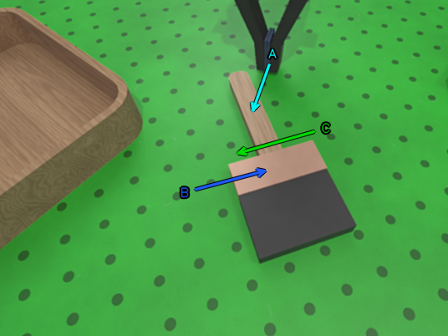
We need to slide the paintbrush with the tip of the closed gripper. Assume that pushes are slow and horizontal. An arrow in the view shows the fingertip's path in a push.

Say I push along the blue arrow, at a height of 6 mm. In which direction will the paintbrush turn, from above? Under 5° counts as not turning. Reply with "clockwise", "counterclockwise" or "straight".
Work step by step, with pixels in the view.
The push goes from (195, 189) to (264, 171).
In the view, it goes mostly right.
The center of mass is at (275, 166).
The push's line passes through the center of mass.
Pushing right, through the center of mass, slides it with almost no turn.
Answer: straight
